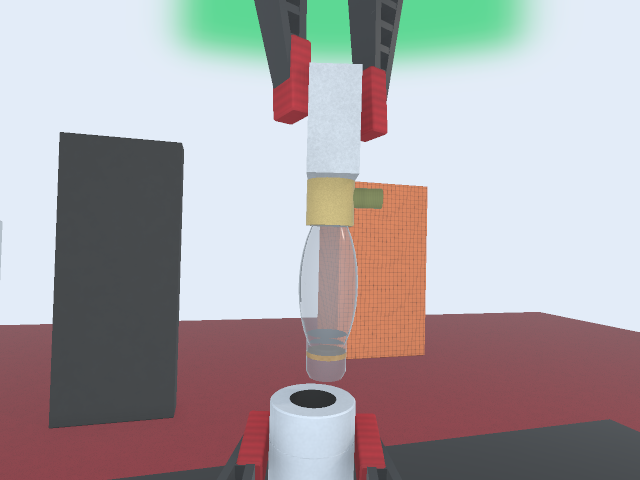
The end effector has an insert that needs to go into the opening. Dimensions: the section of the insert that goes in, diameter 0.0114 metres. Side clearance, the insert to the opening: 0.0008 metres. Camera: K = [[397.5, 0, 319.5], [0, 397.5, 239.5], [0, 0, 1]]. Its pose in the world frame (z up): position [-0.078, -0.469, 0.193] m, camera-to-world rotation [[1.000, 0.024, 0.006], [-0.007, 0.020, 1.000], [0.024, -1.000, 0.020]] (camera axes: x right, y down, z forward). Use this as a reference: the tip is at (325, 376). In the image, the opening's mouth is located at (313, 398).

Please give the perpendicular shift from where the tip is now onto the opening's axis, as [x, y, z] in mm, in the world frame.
[-3.4, -2.8, 0.0]

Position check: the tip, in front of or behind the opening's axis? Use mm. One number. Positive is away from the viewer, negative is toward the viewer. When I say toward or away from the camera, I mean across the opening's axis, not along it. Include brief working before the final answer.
Tip at (325, 376), opening at (313, 398)
Gap along the axis ≈ 5.3 mm
Pushed straight in, it lands at (325, 394)
Its miss has a component of 3.9 px away from the viewer
Scale that way ≈ 1.39 px/mm
Offset = 3.9 / 1.39 = 2.8 mm
Final answer: 2.8

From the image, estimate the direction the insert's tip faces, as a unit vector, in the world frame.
[0.00, 0.02, -1.00]

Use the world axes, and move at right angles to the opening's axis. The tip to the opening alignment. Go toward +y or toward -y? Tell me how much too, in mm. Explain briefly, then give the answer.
Move to the right ≈ -3.4 mm, along [1.00, -0.02, 0.00]
Move away from the viewer ≈ -2.8 mm, along [0.02, 1.00, 0.02]
y: -3.4 × -0.02 + -2.8 × 1.0 = -2.7 mm
Final answer: -y, 2.7 mm

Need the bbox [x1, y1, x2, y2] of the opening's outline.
[289, 389, 336, 408]

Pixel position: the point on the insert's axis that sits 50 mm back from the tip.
(330, 200)

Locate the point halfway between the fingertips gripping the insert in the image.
(333, 127)

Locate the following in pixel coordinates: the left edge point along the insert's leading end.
(309, 375)

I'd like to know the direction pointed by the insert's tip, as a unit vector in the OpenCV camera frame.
[-0.03, 1.00, 0.00]

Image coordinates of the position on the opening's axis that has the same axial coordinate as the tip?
(313, 379)
